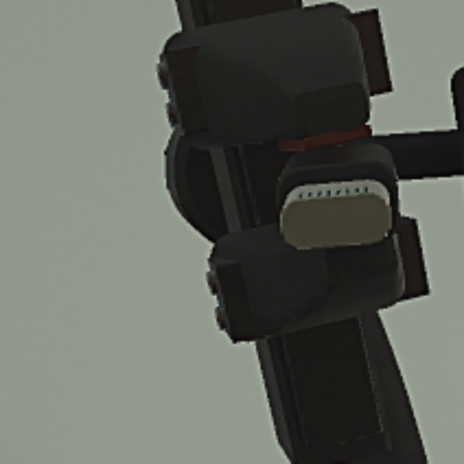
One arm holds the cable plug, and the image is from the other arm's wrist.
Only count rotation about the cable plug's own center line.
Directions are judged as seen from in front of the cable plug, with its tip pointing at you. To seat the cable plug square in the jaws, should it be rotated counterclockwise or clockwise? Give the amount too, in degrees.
6 degrees counterclockwise

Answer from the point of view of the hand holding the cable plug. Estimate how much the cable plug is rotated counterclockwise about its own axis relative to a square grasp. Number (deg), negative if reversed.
6
